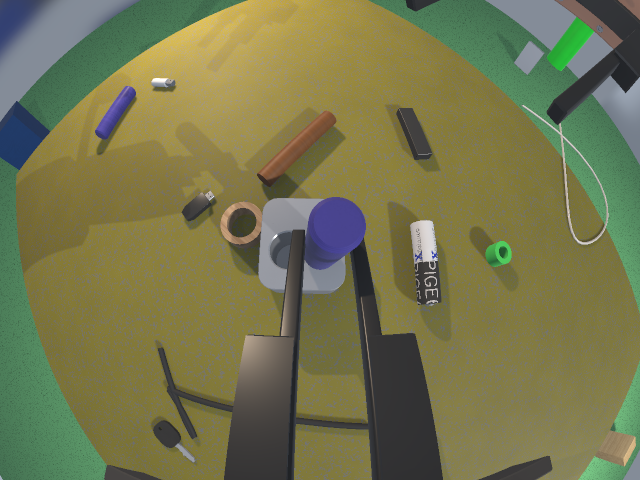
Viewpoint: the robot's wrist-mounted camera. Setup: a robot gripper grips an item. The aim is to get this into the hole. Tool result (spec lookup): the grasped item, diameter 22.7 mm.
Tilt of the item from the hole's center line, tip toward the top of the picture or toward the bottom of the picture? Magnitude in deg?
Up, 4°
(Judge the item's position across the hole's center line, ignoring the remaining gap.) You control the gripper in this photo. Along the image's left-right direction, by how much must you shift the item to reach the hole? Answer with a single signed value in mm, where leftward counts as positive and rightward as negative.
+21.8 mm
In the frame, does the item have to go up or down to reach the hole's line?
It has to go up in the frame.
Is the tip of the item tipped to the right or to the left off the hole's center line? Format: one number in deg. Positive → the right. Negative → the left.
-3
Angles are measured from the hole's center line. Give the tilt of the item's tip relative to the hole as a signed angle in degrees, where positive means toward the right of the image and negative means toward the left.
-3°
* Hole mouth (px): (288, 250)
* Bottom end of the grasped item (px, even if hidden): (319, 253)
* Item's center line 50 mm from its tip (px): (328, 239)
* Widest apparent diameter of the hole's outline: 38 px
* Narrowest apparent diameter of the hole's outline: 37 px
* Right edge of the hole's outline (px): (307, 250)
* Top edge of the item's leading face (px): (320, 240)
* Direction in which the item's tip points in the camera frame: [-0.09, 0.19, 0.98]
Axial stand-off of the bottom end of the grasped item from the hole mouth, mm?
Hard to tell when looking along the axis: about 0 to 13 mm. A look from the side would help.
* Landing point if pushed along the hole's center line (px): (319, 254)
